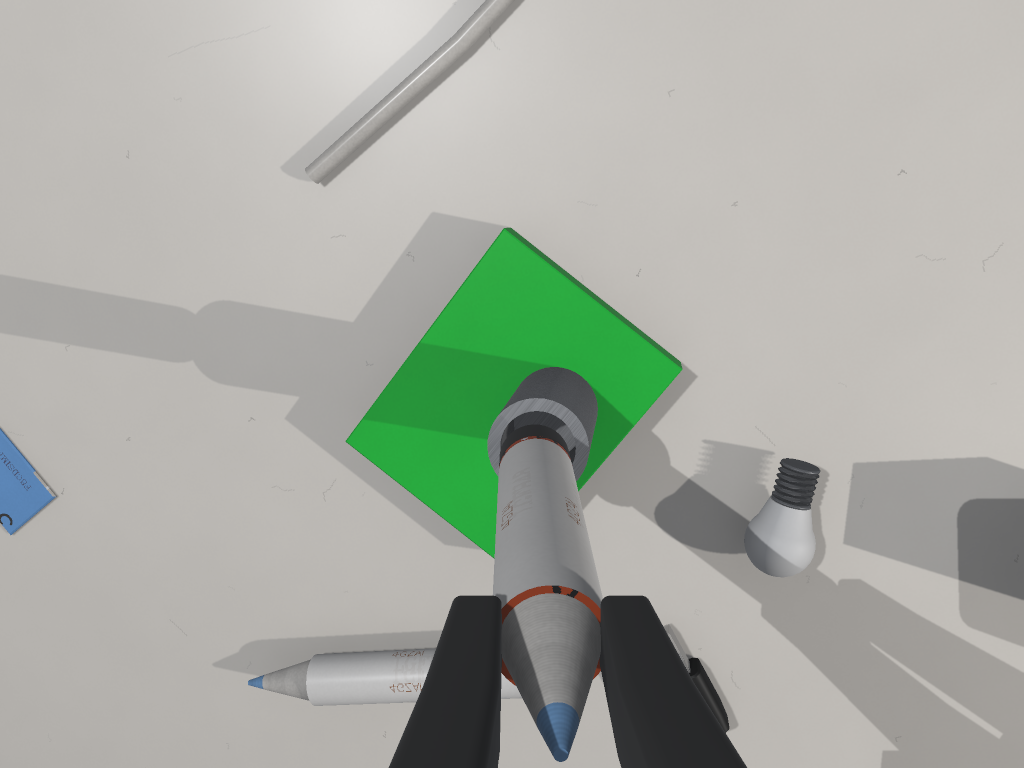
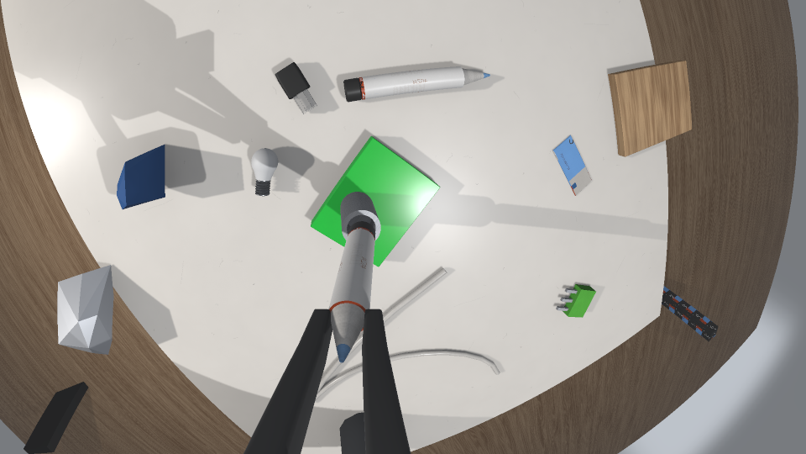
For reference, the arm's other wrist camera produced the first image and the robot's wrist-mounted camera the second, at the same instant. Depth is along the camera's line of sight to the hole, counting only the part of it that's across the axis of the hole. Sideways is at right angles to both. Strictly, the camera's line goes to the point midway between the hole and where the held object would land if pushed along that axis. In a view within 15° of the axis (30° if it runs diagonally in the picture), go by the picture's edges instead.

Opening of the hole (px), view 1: [537, 448]
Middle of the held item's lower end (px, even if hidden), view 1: [534, 457]
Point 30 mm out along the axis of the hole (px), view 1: [521, 485]
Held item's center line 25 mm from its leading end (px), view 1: [537, 491]
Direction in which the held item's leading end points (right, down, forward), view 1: [0.00, -0.21, 0.98]
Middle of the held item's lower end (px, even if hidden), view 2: [362, 233]
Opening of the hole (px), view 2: [361, 228]
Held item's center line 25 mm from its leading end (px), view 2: [359, 250]
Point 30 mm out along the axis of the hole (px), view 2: [365, 248]
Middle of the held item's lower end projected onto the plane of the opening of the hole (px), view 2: [361, 228]
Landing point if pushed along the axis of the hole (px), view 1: [538, 448]

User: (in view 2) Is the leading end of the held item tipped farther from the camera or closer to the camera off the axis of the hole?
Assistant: Farther

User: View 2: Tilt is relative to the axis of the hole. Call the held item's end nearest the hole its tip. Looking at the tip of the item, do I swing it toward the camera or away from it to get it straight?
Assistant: Toward

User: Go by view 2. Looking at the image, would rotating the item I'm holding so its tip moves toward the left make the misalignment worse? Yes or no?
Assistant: No

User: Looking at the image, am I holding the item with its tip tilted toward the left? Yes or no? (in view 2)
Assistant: No
